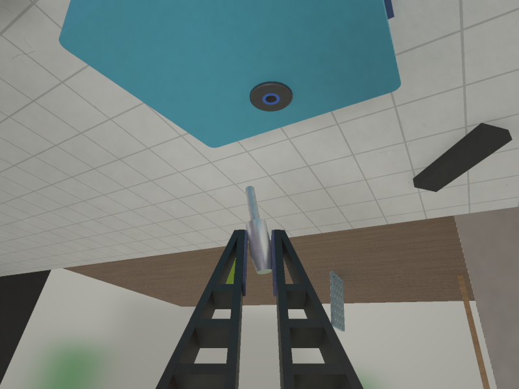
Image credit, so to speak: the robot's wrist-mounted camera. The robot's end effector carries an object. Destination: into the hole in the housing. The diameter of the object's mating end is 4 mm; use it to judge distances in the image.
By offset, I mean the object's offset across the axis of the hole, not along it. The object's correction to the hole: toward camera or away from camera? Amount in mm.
Toward camera, 20.0 mm.

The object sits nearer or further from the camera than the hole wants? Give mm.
Further, 20.0 mm.

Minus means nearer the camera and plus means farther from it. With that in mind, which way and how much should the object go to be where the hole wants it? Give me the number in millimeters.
-20.0 mm

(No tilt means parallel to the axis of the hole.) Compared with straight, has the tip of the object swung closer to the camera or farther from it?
farther

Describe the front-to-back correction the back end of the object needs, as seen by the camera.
Leaning away from the camera

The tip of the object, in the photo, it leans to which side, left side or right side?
left

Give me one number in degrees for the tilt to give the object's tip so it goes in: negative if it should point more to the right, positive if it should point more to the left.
-9°

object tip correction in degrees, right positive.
9

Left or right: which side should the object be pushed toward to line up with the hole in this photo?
right

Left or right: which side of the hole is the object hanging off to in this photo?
left

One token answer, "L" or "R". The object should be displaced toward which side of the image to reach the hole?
R
